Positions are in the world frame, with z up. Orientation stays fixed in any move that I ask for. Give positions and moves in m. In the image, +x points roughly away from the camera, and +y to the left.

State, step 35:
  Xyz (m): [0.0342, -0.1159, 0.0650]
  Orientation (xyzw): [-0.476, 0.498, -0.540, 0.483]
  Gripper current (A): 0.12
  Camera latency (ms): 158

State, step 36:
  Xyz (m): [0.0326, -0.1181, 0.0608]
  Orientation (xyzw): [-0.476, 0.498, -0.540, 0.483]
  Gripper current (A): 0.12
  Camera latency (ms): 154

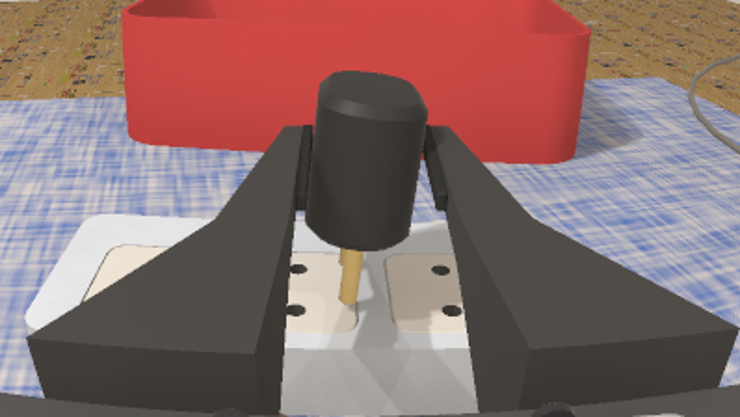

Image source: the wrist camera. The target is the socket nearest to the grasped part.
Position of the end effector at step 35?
[0.0342, -0.1159, 0.0650]
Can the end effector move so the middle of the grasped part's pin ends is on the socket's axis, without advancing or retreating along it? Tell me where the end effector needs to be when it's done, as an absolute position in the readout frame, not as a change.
[0.0327, -0.1056, 0.0608]
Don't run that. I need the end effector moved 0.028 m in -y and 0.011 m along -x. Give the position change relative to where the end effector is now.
[-0.0110, -0.0280, 0.0000]
